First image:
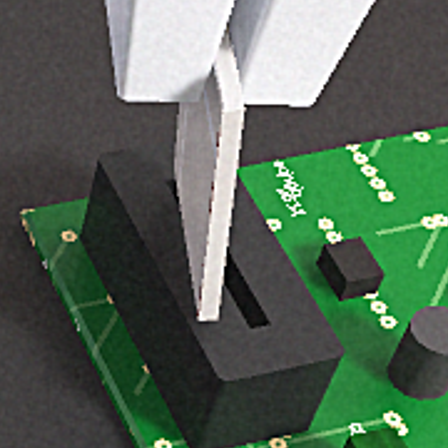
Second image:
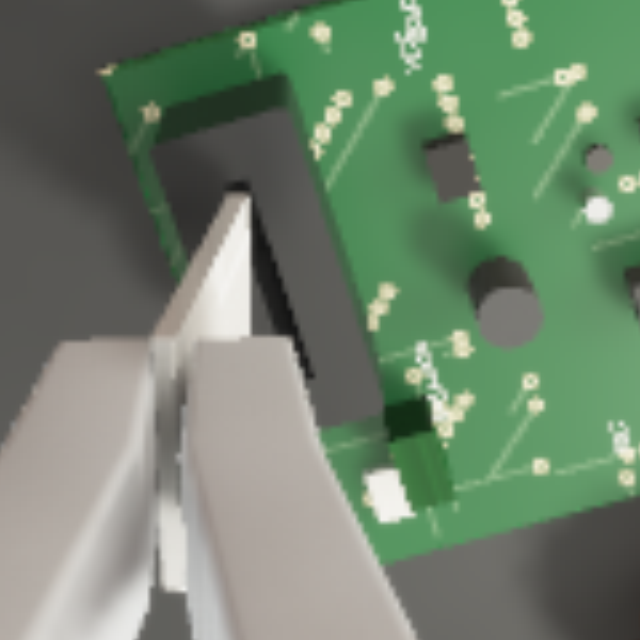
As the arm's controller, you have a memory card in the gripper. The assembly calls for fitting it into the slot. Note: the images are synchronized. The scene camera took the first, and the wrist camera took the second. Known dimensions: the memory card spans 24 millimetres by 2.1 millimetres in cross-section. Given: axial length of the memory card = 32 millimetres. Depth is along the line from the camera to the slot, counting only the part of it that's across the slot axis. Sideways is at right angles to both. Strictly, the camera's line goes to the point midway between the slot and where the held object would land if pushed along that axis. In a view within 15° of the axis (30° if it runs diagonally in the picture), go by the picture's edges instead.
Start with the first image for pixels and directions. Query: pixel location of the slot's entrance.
(216, 250)
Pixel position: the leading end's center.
(195, 242)
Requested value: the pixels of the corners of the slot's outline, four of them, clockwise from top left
(165, 180), (184, 176), (271, 324), (250, 328)
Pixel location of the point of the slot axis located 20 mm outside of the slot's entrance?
(260, 121)
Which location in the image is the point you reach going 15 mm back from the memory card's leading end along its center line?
(204, 148)
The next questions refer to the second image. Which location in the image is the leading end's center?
(241, 298)
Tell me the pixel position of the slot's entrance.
(270, 283)
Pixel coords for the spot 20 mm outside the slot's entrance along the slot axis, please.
(267, 374)
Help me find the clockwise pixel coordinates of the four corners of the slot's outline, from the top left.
(224, 185), (247, 178), (315, 377), (292, 384)
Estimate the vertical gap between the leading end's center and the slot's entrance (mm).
2.1
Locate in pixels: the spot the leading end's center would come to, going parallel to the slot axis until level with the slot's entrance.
(242, 290)
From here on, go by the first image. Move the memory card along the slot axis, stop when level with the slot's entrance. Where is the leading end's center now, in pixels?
(191, 254)
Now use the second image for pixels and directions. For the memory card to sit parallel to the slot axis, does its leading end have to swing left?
Yes
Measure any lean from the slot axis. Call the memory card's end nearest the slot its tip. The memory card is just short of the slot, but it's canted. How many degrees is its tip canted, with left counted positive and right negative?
-9°
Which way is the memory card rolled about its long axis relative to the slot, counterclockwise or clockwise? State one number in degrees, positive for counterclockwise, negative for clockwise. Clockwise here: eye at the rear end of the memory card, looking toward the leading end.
-17
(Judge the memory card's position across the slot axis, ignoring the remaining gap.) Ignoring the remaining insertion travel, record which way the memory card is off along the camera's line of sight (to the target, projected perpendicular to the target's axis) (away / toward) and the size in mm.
Away, 1.0 mm
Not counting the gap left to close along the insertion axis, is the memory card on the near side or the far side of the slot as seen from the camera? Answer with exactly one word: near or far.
far
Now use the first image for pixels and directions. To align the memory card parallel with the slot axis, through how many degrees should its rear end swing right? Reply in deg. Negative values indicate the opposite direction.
8
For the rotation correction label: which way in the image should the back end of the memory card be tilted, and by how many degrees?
Right, 8°
